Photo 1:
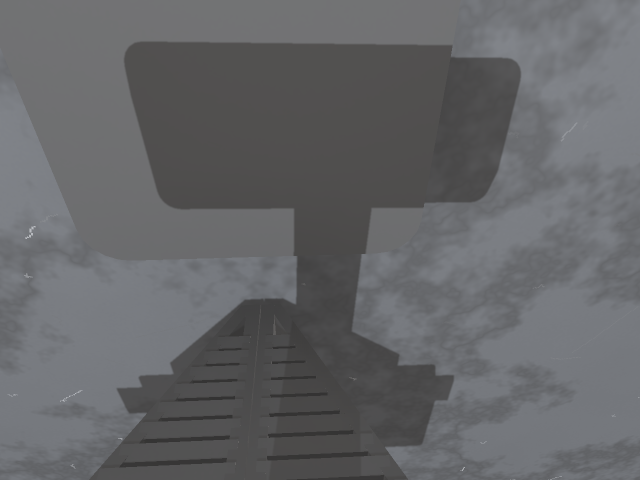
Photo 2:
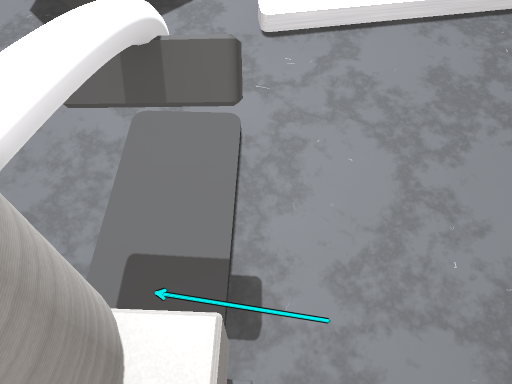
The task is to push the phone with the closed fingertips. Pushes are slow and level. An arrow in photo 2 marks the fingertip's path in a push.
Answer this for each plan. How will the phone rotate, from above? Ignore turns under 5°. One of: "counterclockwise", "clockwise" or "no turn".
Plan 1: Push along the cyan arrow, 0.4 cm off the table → clockwise
